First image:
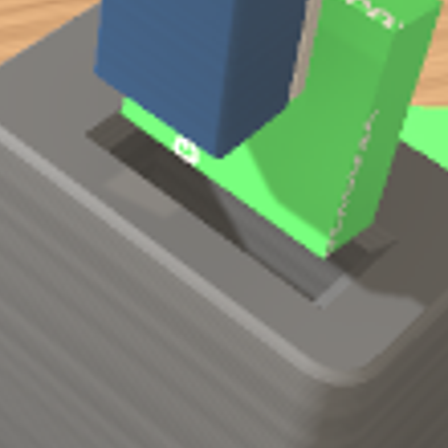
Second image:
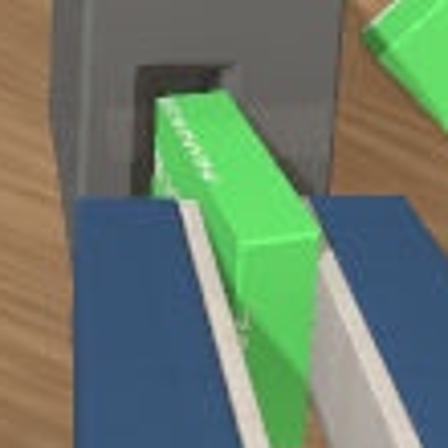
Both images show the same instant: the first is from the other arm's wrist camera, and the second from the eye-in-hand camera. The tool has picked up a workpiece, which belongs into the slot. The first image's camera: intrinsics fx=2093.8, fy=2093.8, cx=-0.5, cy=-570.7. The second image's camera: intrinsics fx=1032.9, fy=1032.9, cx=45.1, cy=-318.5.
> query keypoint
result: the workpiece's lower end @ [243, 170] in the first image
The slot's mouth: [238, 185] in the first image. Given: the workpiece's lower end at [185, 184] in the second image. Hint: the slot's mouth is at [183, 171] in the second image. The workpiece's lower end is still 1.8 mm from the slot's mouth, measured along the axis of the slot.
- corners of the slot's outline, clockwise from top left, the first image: [110, 136], [168, 94], [373, 237], [317, 286]
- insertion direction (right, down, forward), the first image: [-0.12, 0.91, 0.39]
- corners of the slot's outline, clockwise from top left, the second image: [150, 78], [226, 77], [215, 261], [141, 264]
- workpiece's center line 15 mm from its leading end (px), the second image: [243, 294]
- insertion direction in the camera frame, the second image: [-0.08, -0.17, 0.98]
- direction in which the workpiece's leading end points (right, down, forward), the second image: [-0.21, -0.17, 0.96]
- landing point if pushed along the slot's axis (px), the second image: [182, 173]
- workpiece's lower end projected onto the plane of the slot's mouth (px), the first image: [239, 187]

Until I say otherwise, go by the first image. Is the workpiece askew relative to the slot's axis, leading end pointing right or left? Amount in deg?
4° left

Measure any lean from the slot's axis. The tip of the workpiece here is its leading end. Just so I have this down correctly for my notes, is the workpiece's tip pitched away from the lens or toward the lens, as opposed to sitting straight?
Toward

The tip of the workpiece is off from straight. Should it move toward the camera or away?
away

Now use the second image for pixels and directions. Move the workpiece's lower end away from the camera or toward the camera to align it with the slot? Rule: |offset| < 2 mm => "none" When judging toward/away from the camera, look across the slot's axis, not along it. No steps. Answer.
none
